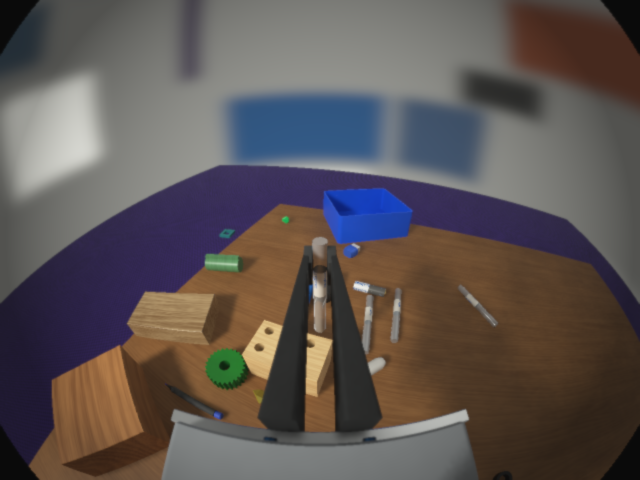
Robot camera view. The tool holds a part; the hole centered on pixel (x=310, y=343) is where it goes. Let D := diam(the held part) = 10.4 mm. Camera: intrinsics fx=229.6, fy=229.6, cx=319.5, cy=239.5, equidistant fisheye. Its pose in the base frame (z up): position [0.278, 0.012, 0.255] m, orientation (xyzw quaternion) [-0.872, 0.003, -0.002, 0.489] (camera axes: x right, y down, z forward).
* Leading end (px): (319, 328)
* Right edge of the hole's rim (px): (315, 343)
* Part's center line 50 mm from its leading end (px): (319, 292)
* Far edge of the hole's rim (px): (310, 339)
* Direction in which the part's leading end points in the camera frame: [0.00, 0.85, 0.52]
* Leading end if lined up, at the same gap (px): (309, 328)
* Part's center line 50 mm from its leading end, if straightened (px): (319, 292)
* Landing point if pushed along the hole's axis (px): (319, 343)
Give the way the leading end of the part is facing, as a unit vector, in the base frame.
[0.00, 0.00, -1.00]
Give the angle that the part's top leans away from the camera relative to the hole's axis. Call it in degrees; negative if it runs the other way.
0.0
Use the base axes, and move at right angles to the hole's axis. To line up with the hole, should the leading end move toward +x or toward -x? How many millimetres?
-x, 10 mm
